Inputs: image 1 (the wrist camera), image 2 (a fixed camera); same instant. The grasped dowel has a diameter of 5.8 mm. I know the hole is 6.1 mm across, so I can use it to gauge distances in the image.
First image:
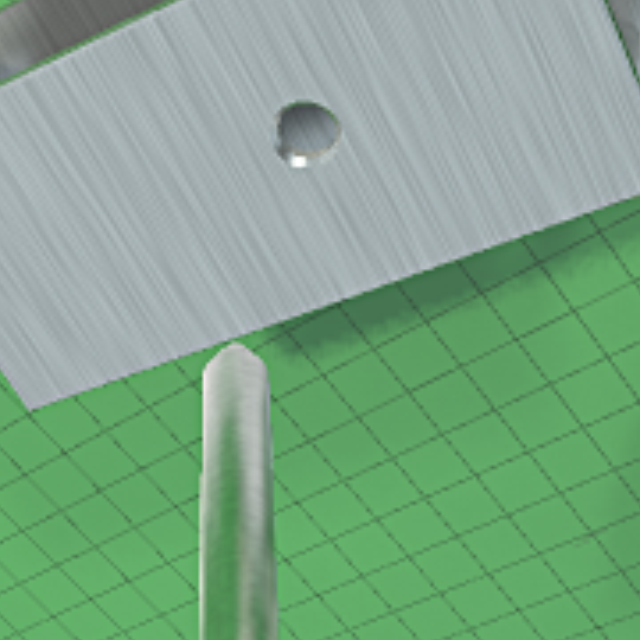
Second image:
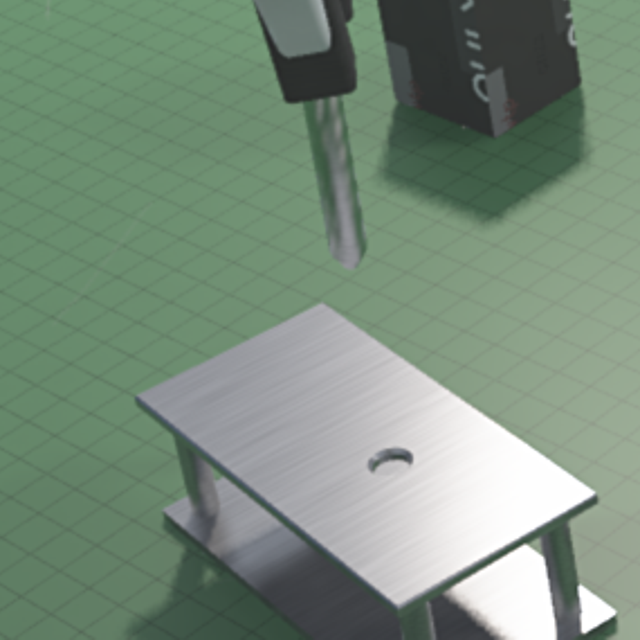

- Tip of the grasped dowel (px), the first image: (235, 355)
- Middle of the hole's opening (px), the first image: (305, 135)
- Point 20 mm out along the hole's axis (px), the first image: (270, 243)
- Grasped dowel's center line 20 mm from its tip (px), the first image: (237, 500)
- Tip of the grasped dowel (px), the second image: (351, 263)
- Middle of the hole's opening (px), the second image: (390, 461)
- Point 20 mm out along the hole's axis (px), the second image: (370, 358)
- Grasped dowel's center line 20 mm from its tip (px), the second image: (334, 167)
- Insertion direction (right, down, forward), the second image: [0.09, 0.86, 0.50]
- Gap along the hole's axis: 37.7 mm
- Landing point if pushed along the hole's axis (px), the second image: (390, 461)
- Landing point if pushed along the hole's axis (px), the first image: (306, 135)

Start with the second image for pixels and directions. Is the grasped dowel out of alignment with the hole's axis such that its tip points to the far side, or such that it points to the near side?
Far side
